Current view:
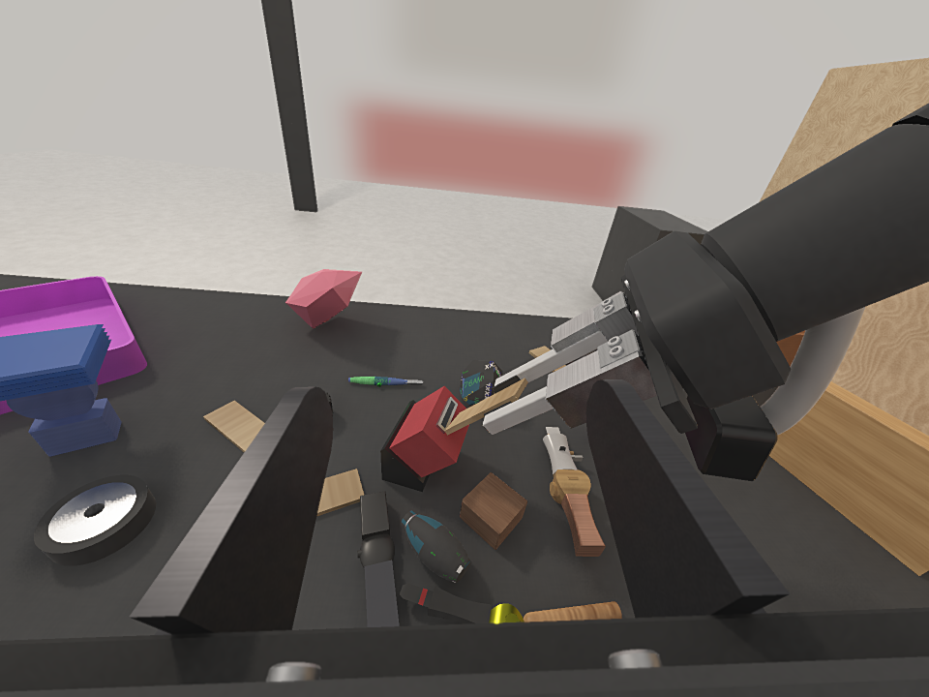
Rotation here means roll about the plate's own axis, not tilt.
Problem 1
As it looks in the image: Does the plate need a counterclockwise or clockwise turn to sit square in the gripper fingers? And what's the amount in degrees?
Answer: counterclockwise, 14°
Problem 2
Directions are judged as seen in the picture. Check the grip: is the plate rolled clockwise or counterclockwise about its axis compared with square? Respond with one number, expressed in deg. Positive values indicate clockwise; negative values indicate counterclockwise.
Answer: 14
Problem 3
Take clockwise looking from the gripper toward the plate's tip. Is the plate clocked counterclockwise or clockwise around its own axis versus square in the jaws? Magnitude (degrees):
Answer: clockwise, 14°
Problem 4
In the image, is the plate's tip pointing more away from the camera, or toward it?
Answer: away
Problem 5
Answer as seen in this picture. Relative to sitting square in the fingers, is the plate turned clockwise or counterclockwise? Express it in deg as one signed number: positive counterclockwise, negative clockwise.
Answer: -14
